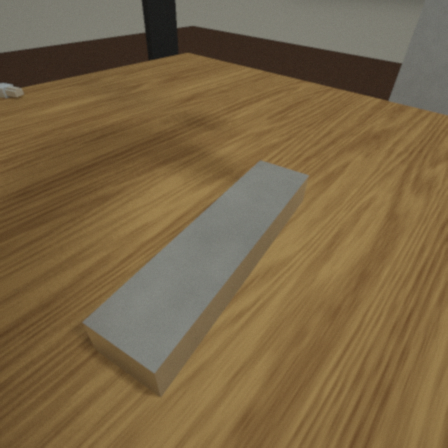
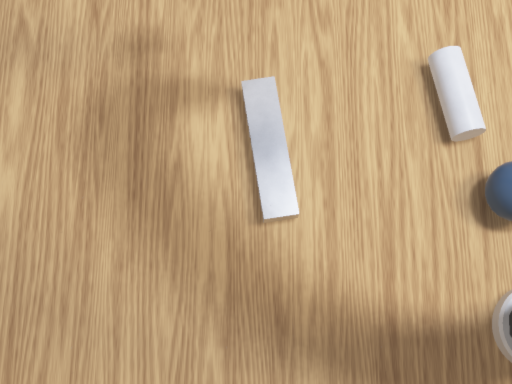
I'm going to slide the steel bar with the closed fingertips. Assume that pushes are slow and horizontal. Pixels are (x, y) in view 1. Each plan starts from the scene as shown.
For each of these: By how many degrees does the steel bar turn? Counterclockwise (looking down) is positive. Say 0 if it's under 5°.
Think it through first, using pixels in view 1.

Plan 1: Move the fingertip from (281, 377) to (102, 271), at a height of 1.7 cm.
Center of mass: (225, 243)
Looking along the push, its line passes 5.6 cm left of the center of mass.
Pushing on the left turns it clockwise.
Answer: -35

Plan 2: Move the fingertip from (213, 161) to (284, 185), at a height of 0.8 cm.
Center of mass: (225, 243)
Looking along the push, its line passes 8.1 cm left of the center of mass.
Pushing on the left turns it clockwise.
Answer: -15

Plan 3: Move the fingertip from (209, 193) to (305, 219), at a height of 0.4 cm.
Center of mass: (225, 243)
Looking along the push, its line passes 5.0 cm left of the center of mass.
Pushing on the left turns it clockwise.
Answer: -33

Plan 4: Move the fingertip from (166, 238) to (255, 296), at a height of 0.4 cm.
Center of mass: (225, 243)
Looking along the push, its line passes 1.5 cm right of the center of mass.
Pushing on the right turns it counterclockwise.
Answer: 36

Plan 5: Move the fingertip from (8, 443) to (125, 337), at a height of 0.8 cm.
Center of mass: (225, 243)
The line of the push goes through the center of mass.
That leaves almost no lever to turn it.
Answer: 0

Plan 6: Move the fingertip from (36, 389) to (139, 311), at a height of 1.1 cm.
Center of mass: (225, 243)
Looking along the push, its line passes 0.2 cm right of the center of mass.
That leaves almost no lever to turn it.
Answer: 0
